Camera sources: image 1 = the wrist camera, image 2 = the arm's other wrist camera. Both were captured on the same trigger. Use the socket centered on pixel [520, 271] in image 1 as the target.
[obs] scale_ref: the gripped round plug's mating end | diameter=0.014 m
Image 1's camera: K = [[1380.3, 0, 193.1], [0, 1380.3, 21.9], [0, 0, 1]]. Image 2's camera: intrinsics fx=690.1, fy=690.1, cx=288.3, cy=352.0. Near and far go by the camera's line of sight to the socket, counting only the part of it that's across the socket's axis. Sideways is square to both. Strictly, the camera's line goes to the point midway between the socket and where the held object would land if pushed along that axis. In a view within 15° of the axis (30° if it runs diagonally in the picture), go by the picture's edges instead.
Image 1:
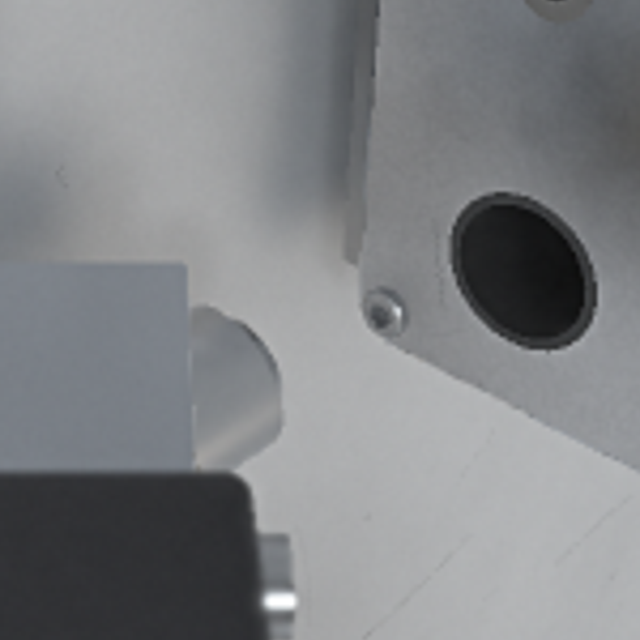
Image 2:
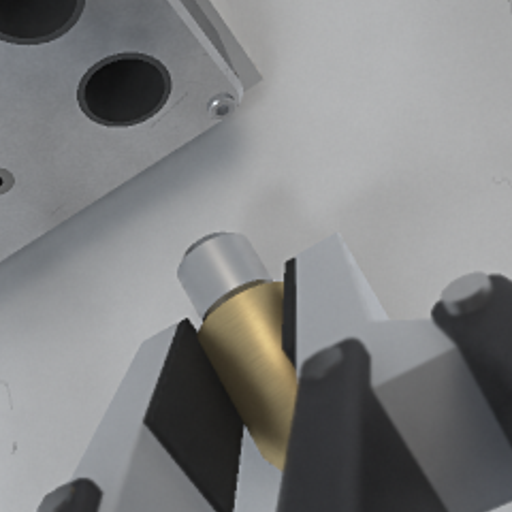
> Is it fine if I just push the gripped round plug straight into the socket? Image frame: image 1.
Not yet. Tilt the gripped round plug's back end 8 degrees toward the camera, pivoting on its tip. Shift the gripped round plug 6.9 mm down in the image and 6.7 mm toward the camera. Then guide it straight in.
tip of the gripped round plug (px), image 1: (246, 365)
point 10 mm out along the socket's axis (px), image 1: (465, 310)
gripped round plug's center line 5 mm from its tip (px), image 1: (204, 391)
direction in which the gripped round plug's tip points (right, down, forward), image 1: [0.75, -0.33, 0.57]
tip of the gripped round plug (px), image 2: (208, 250)
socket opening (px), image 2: (125, 91)
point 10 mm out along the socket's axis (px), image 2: (141, 133)
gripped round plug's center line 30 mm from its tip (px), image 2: (291, 394)
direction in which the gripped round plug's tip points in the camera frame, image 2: [-0.49, -0.82, 0.30]
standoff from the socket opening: 31.1 mm
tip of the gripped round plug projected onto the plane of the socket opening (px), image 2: (156, 118)
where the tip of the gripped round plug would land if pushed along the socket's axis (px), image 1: (441, 242)
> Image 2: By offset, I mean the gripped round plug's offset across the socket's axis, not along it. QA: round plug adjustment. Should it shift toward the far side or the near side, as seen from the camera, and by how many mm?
Near side, 8.9 mm
